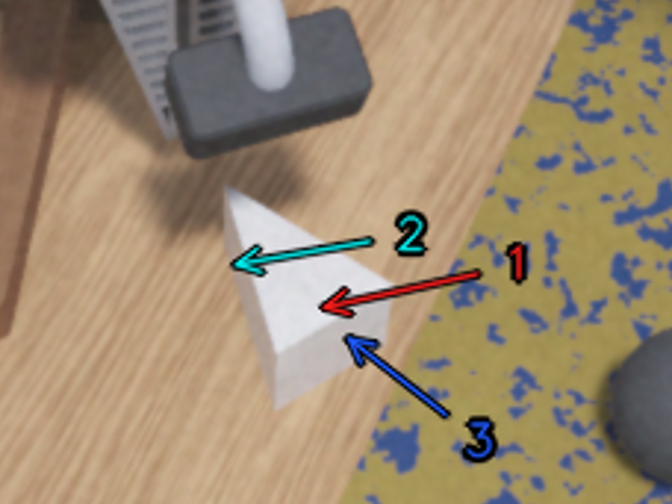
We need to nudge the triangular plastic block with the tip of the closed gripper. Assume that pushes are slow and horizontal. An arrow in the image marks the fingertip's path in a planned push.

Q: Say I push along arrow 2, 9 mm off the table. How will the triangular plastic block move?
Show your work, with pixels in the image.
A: The push goes from (370, 241) to (236, 264).
In the image, it goes mostly left.
The center of mass is at (295, 303). Projected to the push's height, it's at (294, 319).
The push's line passes above the center of mass.
Pushing left, above the center of mass, turns it counterclockwise.
Answer: It slides, and turns counterclockwise by about 30° (seen from above).
